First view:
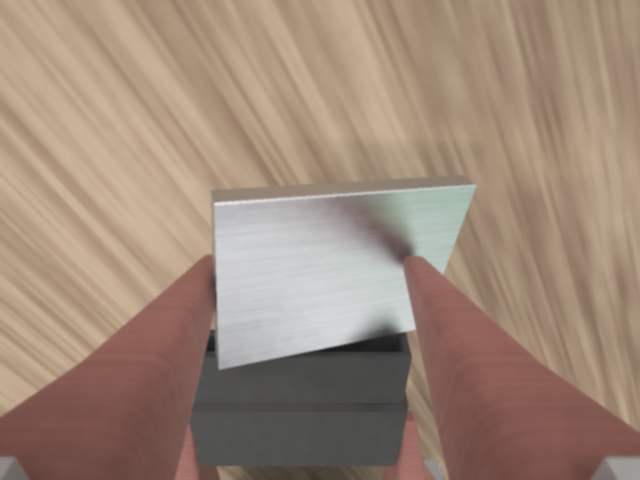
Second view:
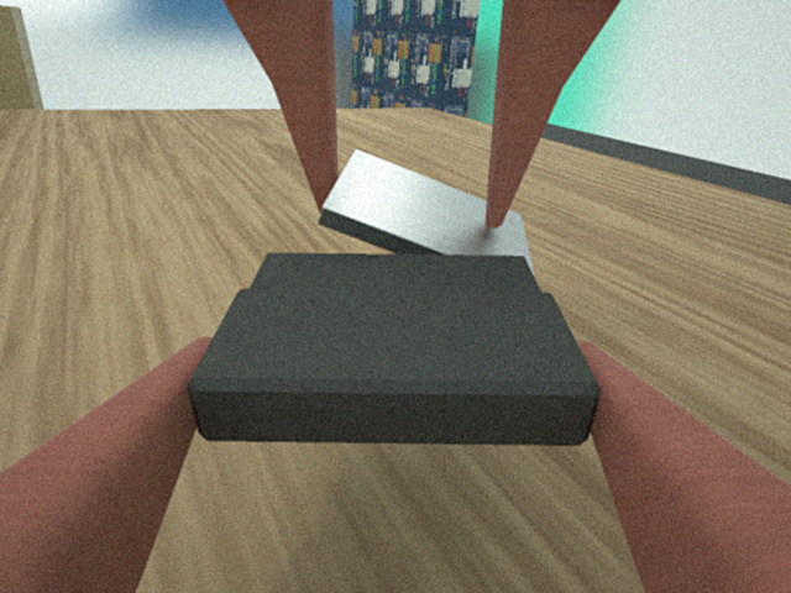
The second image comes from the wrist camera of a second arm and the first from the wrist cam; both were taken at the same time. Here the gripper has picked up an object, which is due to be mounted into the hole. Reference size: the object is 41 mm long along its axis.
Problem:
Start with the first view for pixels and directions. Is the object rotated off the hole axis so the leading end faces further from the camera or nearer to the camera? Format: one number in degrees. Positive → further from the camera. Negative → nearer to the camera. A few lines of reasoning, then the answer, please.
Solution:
If it were straight, the object would be seen about 44° from end-on
It's seen about 42° from end-on
Its tail end leans 44 - 42 = 2° nearer to the camera, so its leading end points further from the camera
=> 2
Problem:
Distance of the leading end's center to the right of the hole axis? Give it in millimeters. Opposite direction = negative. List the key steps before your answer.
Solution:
Leading end at (326, 340), hole at (296, 342)
Gap along the axis ≈ 3.2 mm
Pushed straight in, it lands at (326, 349)
Its miss has a component of 29.5 px to the right
Scale that way ≈ 4.13 px/mm
Offset = 29.5 / 4.13 = 7.1 mm
=> 7.1
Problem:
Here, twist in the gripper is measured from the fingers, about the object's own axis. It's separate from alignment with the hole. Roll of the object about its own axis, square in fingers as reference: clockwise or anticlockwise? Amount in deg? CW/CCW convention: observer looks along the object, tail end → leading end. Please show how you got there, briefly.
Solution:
Across its leading end, its midline runs from (217, 361) to (418, 322)
Square in the fingers, that would run from (218, 331) to (430, 348)
So it's rolled about 19° anticlockwise
=> anticlockwise, 19°
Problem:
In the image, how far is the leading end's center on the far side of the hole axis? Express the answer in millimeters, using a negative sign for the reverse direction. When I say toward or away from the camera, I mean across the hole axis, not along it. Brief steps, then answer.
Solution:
The first view: leading end at (326, 340), hole at (296, 342)
The second view: leading end at (428, 256), hole at (395, 272)
Let g be the gap along the axis, d the offset away from the first view's camera, and s the offset to the right in the first view
s ≈ 7.1 mm
In the first view it looks 0.2 mm out along the axis: 0.69 g + 0.72 d - 0.04 s = 0.2
In the second view it looks 3.5 mm out along the axis: 0.46 g - 0.89 d - 0.01 s = 3.5
Solving: g = 3.2 mm, d = -2.4 mm
=> -2.4
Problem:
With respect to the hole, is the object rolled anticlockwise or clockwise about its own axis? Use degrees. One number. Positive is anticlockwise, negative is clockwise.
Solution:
19
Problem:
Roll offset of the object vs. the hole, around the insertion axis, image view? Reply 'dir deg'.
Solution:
ccw 19
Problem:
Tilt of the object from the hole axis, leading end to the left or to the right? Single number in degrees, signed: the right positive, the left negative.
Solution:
-6
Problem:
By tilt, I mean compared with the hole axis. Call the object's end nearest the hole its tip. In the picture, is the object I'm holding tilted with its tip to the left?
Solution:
Yes
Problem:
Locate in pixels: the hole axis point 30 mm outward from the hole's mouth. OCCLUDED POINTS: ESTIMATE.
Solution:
(294, 238)
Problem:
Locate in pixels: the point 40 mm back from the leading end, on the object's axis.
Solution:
(354, 191)
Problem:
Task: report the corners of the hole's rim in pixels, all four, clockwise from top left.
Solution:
(194, 334), (398, 335), (402, 350), (189, 349)
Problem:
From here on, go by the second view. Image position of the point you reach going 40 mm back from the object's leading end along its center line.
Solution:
(436, 190)
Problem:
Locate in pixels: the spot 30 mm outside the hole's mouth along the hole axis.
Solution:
(396, 220)
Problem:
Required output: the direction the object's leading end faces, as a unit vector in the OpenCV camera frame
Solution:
[-0.11, 0.54, -0.84]
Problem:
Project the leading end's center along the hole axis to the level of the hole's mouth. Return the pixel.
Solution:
(428, 263)
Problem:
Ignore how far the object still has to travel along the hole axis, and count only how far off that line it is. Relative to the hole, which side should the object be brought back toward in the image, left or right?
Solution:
Left
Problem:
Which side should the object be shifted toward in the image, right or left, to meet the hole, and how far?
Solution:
Left, 7.3 mm
